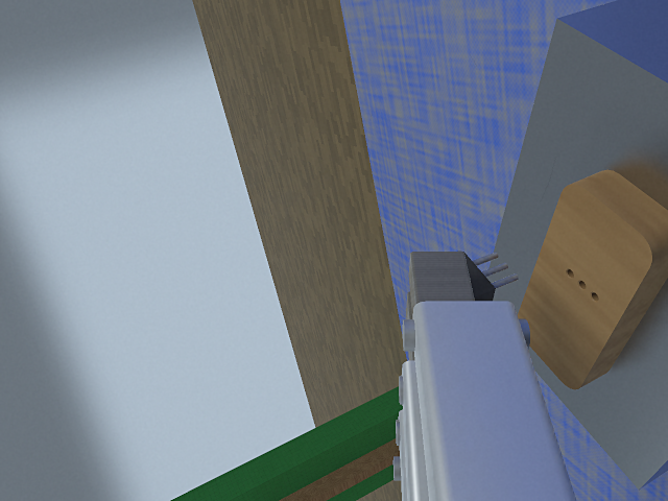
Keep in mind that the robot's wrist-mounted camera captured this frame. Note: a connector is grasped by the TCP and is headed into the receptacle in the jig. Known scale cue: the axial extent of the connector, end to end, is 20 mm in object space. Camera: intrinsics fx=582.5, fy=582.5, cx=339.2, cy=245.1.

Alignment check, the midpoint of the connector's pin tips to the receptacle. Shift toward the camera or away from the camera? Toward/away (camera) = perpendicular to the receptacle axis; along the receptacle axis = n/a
toward
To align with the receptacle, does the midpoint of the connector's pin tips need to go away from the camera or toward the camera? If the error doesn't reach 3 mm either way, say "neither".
toward
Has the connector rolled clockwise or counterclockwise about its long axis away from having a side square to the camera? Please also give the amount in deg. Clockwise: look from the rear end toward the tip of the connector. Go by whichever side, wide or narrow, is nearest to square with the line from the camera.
counterclockwise, 34°
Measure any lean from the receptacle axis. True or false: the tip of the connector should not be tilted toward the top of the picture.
False
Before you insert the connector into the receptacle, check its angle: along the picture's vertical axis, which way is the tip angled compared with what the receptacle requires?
Down
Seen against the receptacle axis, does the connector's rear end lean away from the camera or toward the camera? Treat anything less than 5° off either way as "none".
none
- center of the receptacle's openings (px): (581, 285)
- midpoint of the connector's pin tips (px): (506, 265)
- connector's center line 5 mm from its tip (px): (486, 273)
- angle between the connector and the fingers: 64°
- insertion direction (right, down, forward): [0.88, -0.35, 0.31]
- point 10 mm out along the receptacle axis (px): (544, 303)
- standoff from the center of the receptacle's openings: 10.6 mm
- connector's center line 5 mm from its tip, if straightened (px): (487, 274)
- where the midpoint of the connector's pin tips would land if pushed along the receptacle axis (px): (544, 247)
